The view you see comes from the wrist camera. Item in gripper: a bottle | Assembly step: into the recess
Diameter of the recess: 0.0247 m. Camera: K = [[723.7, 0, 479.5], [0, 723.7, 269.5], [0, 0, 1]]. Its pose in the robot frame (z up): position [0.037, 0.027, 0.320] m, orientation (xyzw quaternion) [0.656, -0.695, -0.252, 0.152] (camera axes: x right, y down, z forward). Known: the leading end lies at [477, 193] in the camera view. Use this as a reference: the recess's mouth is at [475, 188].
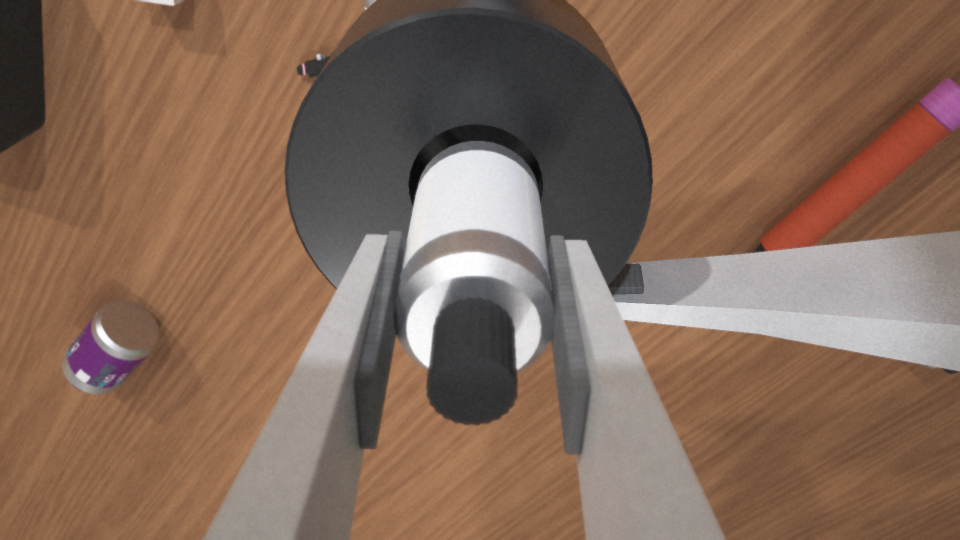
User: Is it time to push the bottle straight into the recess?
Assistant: Yes. It's lined up and straight, so guide it straight in.
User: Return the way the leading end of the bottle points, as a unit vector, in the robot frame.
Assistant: [-0.02, 0.11, -0.99]
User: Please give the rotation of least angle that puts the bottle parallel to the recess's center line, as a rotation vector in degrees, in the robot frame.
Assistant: [0, 0, 0]
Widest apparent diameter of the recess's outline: 134 px
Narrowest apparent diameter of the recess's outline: 121 px
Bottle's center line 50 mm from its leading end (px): [472, 372]
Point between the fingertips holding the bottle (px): [475, 261]
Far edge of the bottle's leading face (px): [476, 235]
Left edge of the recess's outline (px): [408, 186]
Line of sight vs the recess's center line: 26°
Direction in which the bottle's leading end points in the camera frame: [0.01, -0.53, 0.85]
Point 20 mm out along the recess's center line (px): [474, 242]
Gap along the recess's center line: 2 mm
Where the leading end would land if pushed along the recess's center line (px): [478, 188]
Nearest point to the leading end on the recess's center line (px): [475, 193]
